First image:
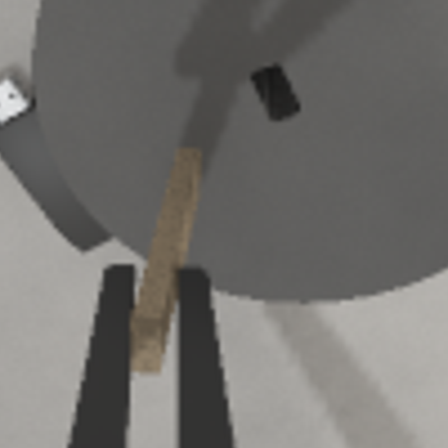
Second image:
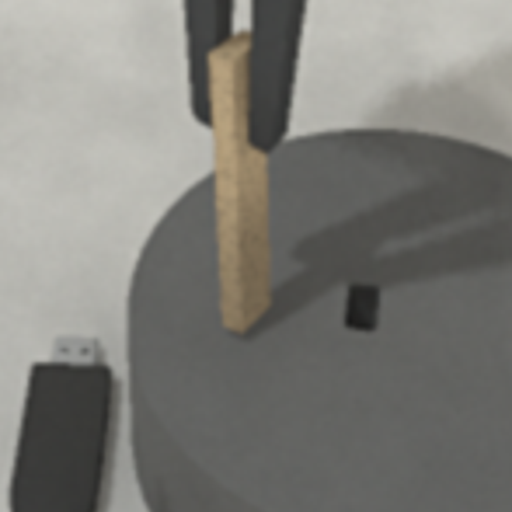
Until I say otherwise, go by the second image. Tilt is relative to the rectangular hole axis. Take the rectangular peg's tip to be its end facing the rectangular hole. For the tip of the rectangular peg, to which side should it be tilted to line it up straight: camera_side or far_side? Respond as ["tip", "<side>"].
["tip", "far_side"]

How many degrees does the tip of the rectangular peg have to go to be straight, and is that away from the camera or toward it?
7°, away from the camera

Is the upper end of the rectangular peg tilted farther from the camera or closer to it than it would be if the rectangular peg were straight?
farther

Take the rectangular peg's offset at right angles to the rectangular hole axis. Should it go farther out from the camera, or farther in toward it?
Farther out from the camera, 5.4 mm.

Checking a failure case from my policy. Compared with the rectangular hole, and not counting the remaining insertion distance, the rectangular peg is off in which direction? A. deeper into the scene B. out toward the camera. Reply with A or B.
B

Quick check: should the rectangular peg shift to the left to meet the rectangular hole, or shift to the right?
It should shift to the right.

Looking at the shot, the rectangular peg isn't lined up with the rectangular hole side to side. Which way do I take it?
Right

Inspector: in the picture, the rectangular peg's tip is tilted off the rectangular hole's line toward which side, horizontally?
Right

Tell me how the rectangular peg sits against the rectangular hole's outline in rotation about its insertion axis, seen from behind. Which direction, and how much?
Clockwise, 25 degrees

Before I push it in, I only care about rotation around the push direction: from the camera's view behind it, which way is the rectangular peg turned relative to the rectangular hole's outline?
Clockwise
